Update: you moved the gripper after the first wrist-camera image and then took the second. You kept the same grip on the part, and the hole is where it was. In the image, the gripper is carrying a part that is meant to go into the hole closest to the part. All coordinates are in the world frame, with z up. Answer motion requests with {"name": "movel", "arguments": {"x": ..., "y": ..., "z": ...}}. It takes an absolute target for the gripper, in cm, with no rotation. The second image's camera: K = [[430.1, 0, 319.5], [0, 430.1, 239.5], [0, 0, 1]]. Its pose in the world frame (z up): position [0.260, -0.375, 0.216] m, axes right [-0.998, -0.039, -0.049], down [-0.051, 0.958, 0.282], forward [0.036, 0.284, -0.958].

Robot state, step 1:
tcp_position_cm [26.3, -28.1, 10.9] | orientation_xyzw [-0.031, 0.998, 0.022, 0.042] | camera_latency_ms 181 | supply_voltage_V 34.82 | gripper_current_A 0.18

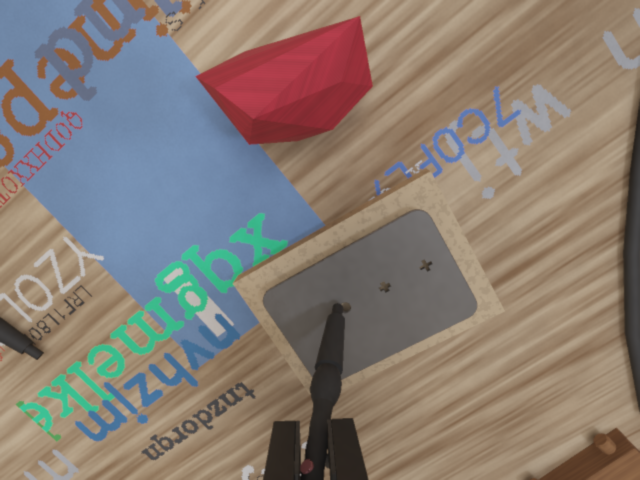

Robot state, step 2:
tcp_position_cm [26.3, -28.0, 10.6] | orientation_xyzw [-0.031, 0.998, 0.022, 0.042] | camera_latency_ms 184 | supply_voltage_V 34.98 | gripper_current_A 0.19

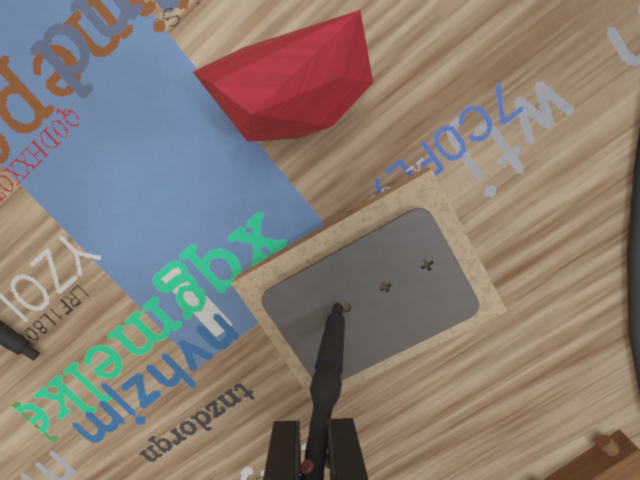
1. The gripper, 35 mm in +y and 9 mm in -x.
{"name": "movel", "arguments": {"x": 25.4, "y": -24.5, "z": 10.6}}
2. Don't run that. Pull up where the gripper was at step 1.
[26.3, -28.1, 10.9]
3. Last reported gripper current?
0.19 A
